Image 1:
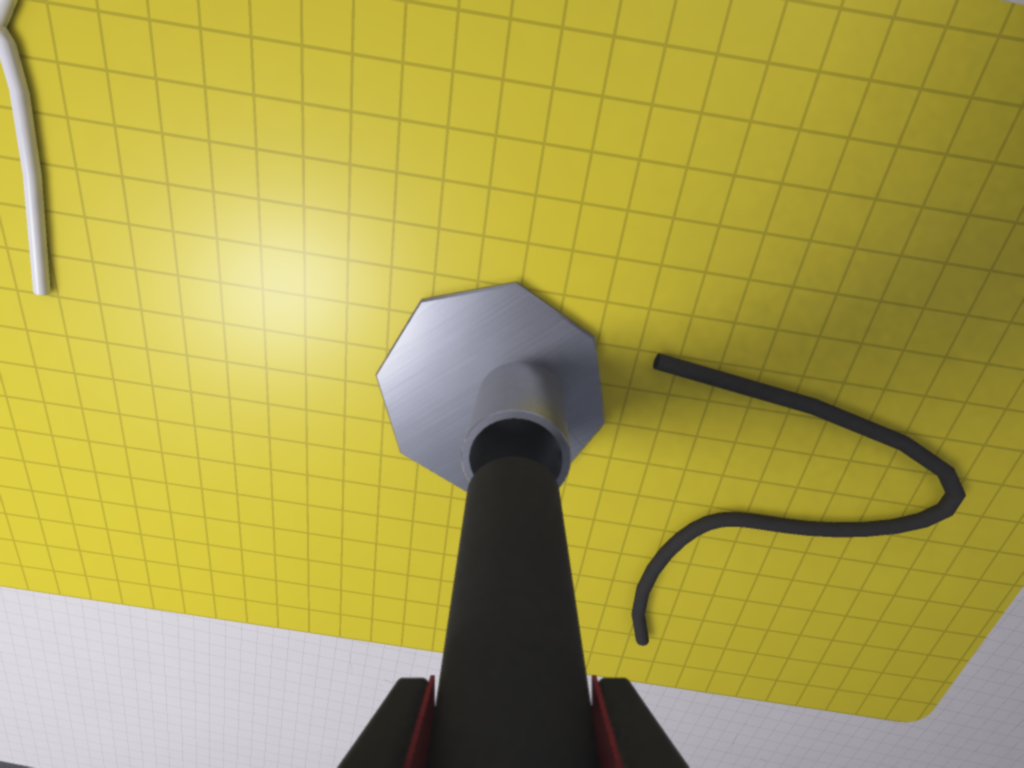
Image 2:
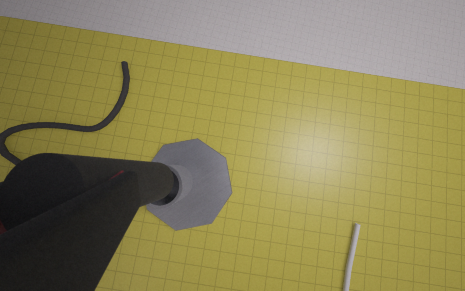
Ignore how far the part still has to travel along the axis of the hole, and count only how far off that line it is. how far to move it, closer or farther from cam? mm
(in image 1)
closer, 5 mm

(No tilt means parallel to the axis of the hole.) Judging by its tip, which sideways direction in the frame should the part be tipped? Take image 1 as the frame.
Right
